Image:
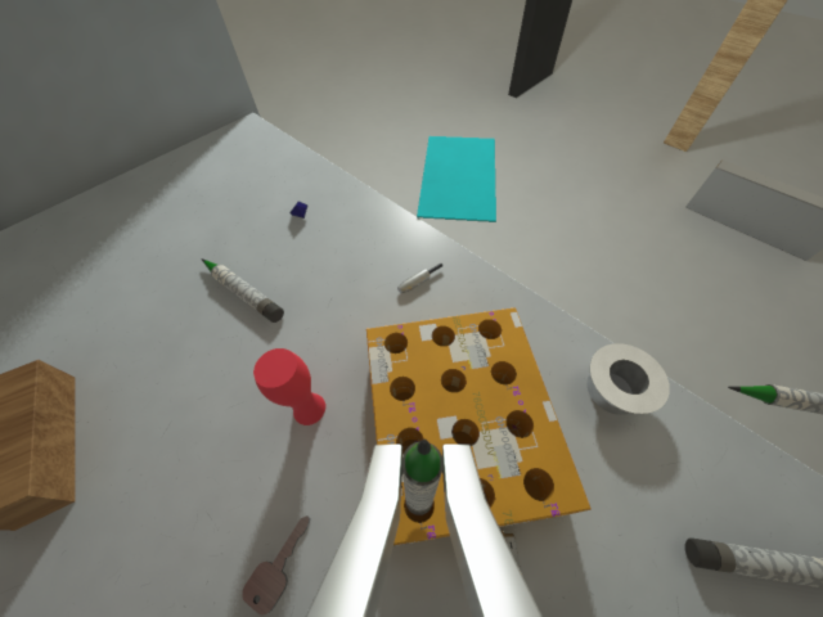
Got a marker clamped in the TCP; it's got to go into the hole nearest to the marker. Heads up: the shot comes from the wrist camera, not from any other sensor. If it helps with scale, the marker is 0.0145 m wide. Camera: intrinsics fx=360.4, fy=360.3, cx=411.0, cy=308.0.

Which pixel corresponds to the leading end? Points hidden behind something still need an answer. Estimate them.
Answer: (419, 499)

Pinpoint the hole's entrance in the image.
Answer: (419, 505)

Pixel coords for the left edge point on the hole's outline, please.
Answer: (403, 505)

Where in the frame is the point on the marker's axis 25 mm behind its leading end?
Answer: (419, 491)

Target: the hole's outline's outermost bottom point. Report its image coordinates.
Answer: (419, 522)

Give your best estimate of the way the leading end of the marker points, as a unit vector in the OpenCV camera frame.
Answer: [0.00, 0.59, 0.81]

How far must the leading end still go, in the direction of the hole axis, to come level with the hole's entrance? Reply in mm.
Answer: Can't tell exactly when looking along the axis: roughly 0 to 16 mm. A look from the side would settle it.

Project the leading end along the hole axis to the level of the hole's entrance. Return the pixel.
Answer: (419, 501)

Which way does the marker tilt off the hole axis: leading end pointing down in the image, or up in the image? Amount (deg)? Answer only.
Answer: 2 degrees down

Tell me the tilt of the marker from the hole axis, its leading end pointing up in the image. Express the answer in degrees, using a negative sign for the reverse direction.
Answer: -2

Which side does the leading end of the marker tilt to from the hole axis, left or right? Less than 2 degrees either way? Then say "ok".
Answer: ok

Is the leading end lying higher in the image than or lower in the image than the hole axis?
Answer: Higher
